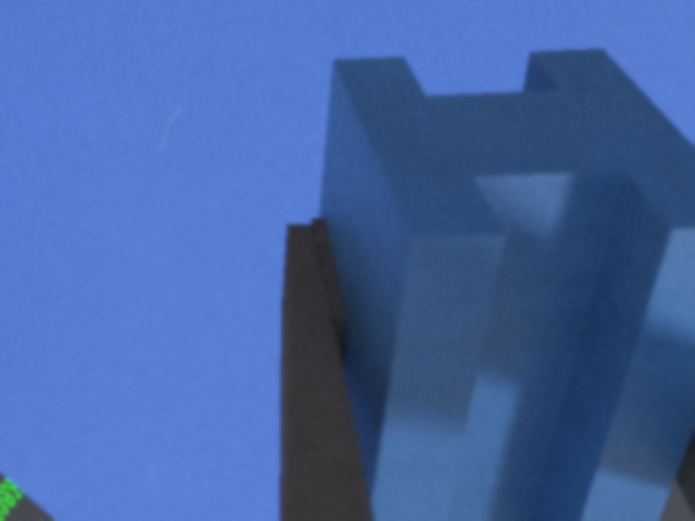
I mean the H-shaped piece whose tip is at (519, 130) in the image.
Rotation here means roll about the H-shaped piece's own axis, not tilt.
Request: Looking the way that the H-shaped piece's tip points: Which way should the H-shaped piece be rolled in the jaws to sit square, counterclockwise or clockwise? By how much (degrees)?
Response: 4 degrees counterclockwise
